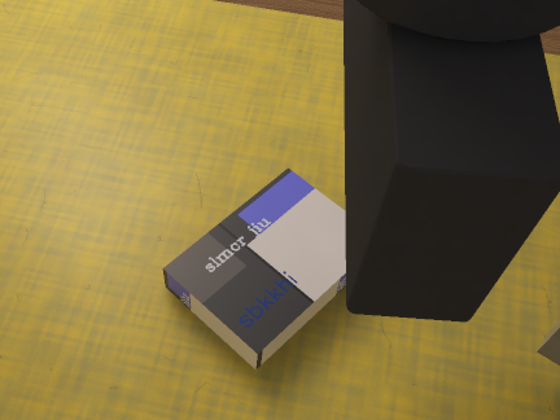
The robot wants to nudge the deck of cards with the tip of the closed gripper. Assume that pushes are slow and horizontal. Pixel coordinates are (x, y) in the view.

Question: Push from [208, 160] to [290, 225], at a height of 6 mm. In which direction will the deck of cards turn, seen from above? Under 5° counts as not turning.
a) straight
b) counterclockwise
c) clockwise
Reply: c
